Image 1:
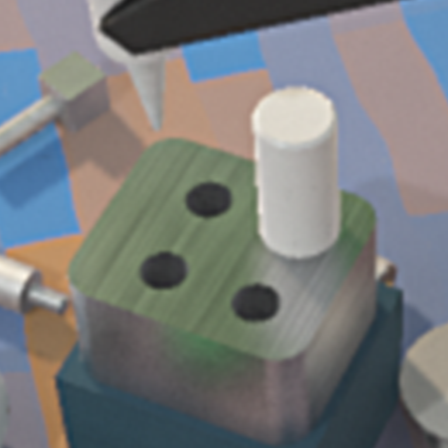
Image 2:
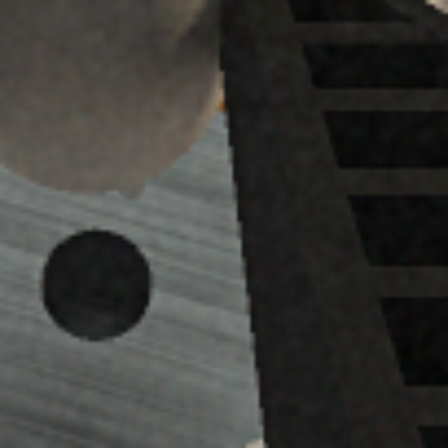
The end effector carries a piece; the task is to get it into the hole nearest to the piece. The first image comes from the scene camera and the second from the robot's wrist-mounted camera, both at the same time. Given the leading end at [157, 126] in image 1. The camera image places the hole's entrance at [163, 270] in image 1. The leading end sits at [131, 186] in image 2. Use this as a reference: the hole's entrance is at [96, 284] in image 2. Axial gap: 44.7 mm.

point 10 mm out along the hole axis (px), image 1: [160, 241]
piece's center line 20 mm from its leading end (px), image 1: [147, 66]
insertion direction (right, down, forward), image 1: [0.05, 0.63, 0.78]
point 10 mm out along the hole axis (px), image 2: [97, 262]
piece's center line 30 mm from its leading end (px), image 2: [92, 64]
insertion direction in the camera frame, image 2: [0.00, 0.34, 0.94]
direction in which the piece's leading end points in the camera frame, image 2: [0.11, 0.34, 0.93]
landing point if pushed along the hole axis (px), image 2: [118, 301]
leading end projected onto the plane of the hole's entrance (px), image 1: [173, 264]
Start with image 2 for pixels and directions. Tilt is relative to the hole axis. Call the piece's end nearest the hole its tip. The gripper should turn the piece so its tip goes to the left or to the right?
So the tip goes to the left.
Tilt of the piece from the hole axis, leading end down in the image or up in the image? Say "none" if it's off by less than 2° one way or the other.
none
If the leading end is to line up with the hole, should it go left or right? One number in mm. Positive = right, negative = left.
-2
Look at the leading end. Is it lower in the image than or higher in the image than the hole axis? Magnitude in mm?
lower, 2 mm
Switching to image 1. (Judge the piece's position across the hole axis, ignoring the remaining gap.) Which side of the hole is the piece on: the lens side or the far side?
the far side
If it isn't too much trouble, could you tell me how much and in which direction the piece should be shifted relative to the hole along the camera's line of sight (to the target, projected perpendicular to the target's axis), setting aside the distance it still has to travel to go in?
2 mm toward the camera
